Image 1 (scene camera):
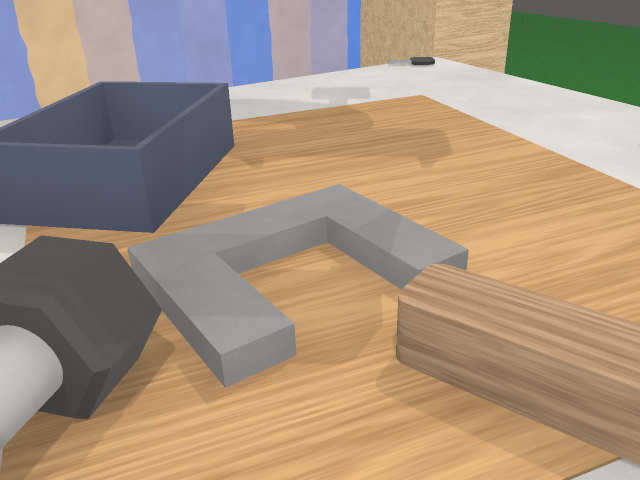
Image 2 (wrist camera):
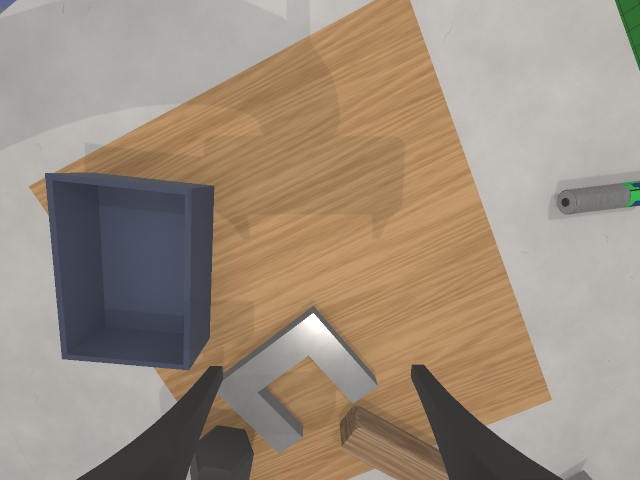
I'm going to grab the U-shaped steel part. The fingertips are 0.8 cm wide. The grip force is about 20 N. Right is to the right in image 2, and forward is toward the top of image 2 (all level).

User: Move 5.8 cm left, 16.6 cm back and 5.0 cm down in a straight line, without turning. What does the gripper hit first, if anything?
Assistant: Nothing
